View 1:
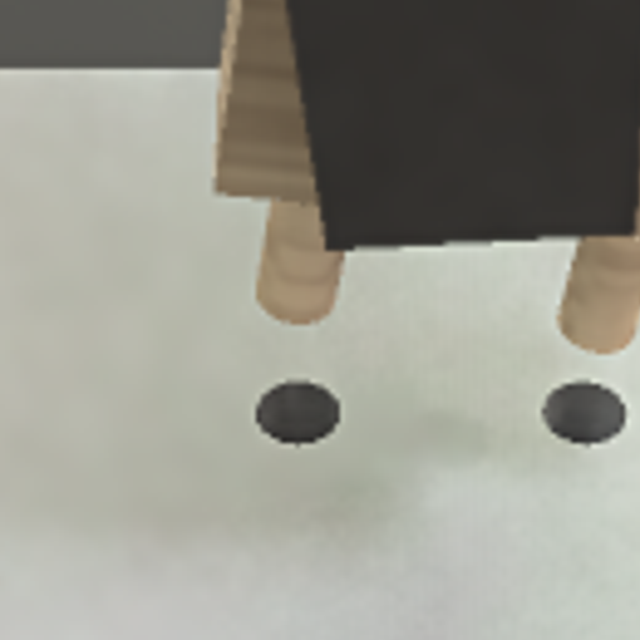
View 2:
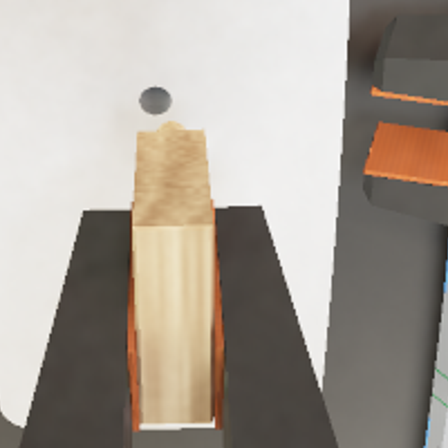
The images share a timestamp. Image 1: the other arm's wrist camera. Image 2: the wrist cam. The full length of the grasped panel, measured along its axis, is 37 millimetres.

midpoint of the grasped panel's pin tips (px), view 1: [445, 317]
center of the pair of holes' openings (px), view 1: [441, 412]
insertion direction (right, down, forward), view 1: [-0.01, 0.69, 0.72]
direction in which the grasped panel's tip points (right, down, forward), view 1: [-0.14, 0.69, 0.71]
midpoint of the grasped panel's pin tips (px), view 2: [172, 185]
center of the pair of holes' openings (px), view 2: [157, 147]
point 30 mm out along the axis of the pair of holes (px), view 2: [157, 272]
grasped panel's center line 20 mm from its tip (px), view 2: [173, 255]
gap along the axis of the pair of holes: 10.0 mm
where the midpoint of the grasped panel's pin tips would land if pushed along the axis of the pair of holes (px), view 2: [171, 148]
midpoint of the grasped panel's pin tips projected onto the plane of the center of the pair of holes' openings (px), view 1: [439, 442]
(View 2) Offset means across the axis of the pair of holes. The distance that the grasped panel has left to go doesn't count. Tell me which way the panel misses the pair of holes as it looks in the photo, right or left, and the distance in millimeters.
Right, 2.2 millimeters
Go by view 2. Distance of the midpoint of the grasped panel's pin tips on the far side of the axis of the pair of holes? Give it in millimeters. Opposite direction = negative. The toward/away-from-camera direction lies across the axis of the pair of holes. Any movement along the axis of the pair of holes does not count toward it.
0.2
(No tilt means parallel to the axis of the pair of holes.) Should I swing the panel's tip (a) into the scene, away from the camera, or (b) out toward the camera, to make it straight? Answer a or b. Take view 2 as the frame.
b
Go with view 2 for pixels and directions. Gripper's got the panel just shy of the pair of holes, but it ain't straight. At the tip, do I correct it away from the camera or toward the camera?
Toward
